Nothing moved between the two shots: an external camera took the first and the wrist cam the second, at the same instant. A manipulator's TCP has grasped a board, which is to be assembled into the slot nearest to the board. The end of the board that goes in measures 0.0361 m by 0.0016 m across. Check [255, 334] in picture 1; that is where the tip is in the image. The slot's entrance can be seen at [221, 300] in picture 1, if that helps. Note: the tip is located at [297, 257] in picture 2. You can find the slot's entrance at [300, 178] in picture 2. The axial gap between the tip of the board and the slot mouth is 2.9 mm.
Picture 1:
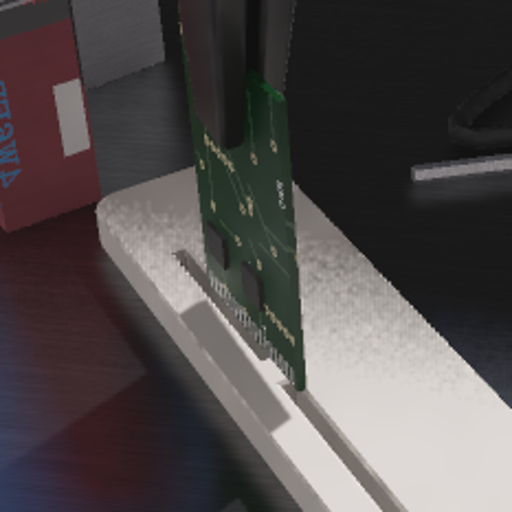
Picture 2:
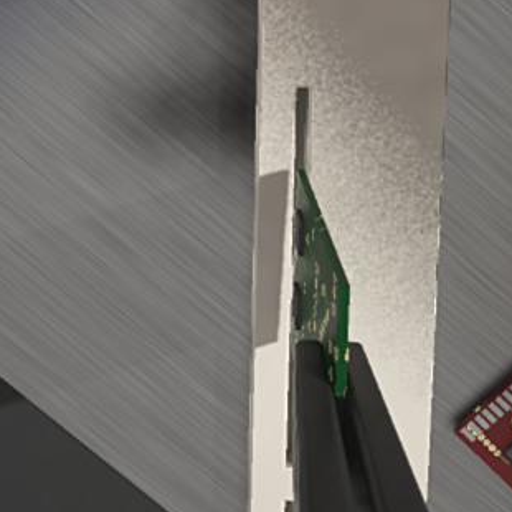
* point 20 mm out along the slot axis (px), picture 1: [210, 207]
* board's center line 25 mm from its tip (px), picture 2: [312, 314]
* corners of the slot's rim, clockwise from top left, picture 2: [296, 87], [309, 88], [304, 266], [291, 266]
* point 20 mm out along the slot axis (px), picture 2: [311, 215]
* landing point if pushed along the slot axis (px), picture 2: [296, 251]
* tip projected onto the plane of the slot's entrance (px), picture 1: [256, 347]

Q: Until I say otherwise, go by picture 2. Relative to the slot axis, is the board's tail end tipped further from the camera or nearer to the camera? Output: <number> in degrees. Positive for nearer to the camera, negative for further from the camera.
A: 1

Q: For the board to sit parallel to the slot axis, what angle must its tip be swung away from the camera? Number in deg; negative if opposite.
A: -1

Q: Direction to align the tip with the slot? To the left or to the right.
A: right

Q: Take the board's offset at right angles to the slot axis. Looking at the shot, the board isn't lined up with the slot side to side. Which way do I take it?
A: Right

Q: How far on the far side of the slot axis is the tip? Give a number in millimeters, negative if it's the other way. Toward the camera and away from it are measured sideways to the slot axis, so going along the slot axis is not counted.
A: 14.7

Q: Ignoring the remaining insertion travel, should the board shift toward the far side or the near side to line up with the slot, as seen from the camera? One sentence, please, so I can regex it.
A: It should shift toward the near side.

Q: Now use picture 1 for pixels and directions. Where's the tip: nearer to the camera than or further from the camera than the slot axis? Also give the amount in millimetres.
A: 14.4 mm nearer

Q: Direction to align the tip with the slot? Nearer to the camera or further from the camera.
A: further
